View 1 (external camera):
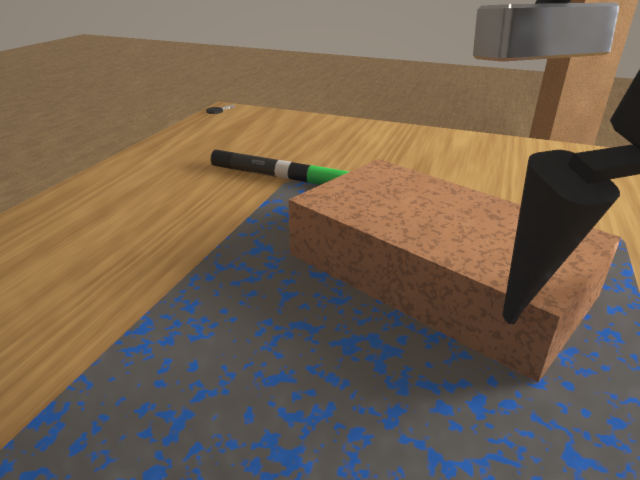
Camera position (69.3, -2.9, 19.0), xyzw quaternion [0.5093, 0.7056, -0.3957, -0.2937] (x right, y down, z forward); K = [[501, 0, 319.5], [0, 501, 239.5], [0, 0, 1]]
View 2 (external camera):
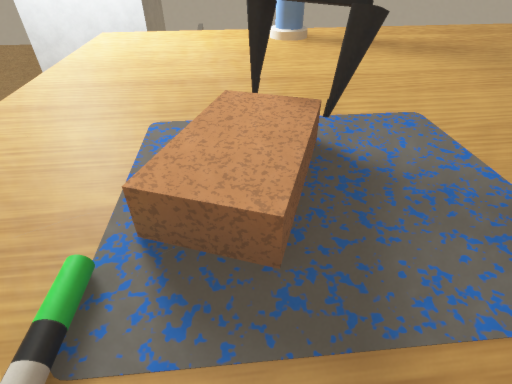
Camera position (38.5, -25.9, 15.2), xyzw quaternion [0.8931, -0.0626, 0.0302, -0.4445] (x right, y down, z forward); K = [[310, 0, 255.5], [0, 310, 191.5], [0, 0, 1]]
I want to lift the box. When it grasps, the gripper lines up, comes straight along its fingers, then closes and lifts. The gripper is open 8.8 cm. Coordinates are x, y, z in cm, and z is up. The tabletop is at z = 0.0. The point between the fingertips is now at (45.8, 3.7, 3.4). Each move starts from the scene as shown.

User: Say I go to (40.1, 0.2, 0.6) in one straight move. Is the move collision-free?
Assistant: No.

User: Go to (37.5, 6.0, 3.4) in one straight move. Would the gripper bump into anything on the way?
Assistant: Yes.

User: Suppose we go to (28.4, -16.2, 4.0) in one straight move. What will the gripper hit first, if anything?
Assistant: The box
